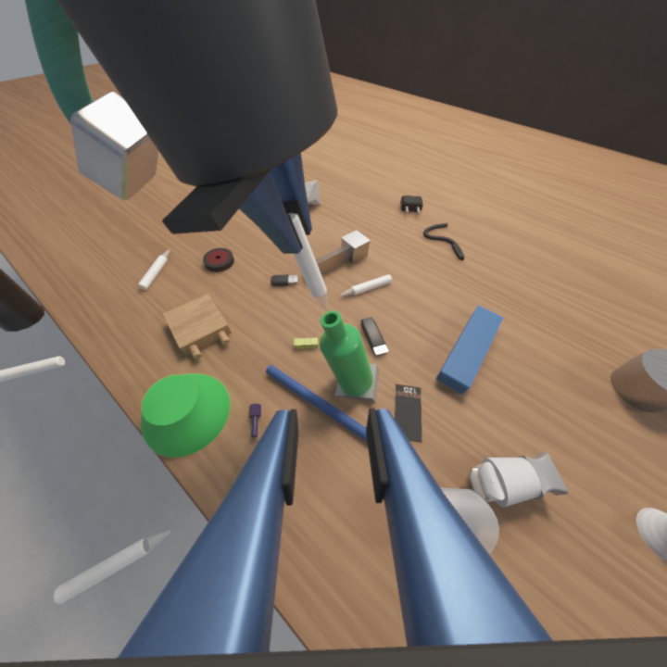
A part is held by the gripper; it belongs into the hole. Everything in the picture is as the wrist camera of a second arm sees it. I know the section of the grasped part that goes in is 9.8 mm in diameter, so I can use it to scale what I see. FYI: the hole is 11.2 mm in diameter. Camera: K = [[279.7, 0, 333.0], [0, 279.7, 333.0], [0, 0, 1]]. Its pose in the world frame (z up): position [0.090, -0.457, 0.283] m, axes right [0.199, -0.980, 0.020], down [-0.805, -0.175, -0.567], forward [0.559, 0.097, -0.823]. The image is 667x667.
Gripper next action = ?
It's lined up and straight, so guide it straight in.
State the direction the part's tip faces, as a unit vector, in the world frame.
[0.00, -0.28, -0.96]
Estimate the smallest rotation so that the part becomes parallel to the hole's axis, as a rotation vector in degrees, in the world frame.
[0, 0, 0]
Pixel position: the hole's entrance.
[330, 318]
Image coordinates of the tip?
[326, 309]
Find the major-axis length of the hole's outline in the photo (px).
14 px
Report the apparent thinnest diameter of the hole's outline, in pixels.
11 px
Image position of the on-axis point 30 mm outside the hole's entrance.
[318, 291]
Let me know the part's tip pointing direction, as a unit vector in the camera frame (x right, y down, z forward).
[0.26, 0.59, 0.76]
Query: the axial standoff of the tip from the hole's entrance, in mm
10.9 mm
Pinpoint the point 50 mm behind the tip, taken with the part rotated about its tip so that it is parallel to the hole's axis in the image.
[303, 255]
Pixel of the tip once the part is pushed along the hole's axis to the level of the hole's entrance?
[330, 318]
